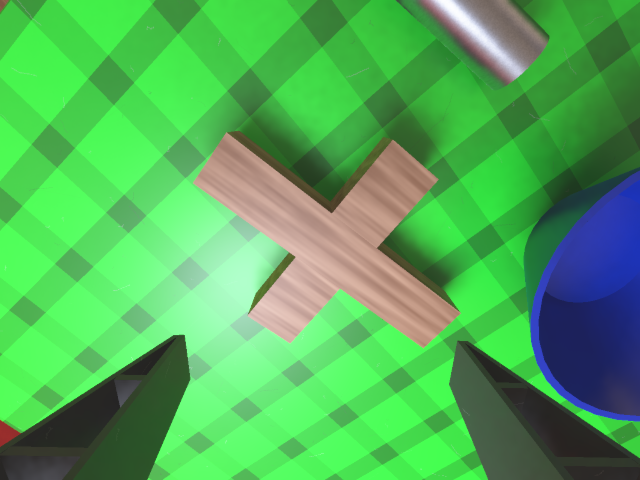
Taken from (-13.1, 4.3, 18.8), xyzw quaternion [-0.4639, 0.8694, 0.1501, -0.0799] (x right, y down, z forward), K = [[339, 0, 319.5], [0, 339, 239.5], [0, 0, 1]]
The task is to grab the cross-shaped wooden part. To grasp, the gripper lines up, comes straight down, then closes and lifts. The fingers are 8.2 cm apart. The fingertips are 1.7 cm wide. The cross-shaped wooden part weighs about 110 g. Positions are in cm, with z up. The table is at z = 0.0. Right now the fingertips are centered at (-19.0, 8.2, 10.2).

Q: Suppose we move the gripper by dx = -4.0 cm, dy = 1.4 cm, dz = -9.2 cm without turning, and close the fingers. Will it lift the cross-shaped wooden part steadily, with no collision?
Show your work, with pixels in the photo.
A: Open fingertips: (269, 313) and (404, 316)
Their height above the table: 0.9 cm
Way in: a finger hits the cross-shaped wooden part at (419, 318).
Answer: No

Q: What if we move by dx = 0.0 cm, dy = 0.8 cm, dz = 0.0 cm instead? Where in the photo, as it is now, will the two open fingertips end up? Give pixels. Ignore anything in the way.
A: (167, 369) and (428, 375)

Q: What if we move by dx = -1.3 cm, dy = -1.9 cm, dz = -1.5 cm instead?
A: (270, 328) and (503, 333)

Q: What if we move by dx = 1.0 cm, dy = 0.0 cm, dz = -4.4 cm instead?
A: (210, 272) and (404, 276)

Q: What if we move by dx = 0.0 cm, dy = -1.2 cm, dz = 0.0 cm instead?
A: (218, 338) and (489, 344)
